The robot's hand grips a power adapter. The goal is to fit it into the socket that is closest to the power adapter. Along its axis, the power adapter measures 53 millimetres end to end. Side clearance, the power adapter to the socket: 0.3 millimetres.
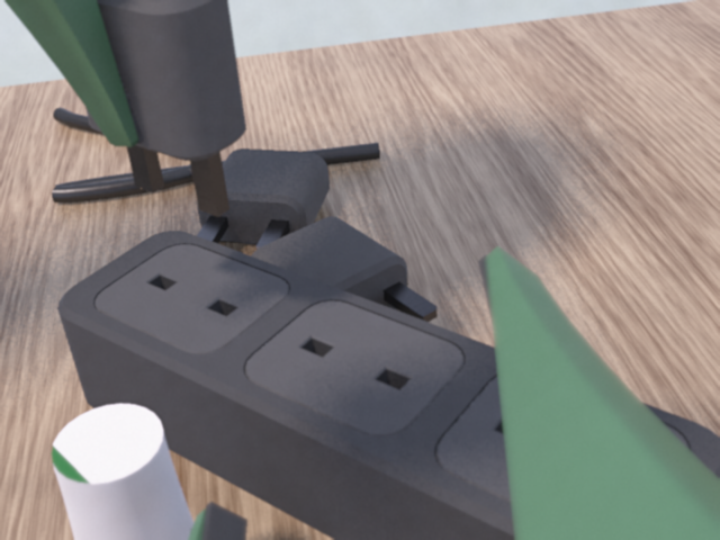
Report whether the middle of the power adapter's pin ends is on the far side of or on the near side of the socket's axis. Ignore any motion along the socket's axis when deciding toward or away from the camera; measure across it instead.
near side

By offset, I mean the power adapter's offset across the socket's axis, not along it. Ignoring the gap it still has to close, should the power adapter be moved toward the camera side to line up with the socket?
No

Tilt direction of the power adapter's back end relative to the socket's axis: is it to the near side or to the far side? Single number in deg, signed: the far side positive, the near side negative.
0

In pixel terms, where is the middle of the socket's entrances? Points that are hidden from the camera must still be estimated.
(191, 293)

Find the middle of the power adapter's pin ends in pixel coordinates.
(181, 199)

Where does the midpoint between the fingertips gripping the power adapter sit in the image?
(168, 122)

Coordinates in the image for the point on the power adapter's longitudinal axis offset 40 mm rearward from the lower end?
(150, 40)

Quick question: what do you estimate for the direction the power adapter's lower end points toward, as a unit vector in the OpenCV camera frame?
[0.06, 0.82, 0.57]

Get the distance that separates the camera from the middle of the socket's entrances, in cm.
25.0 cm

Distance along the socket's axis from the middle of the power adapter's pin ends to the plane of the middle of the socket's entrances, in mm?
30.7 mm

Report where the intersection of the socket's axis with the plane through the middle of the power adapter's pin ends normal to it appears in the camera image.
(171, 192)

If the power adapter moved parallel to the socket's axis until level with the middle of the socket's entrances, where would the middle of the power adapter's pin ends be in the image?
(201, 301)
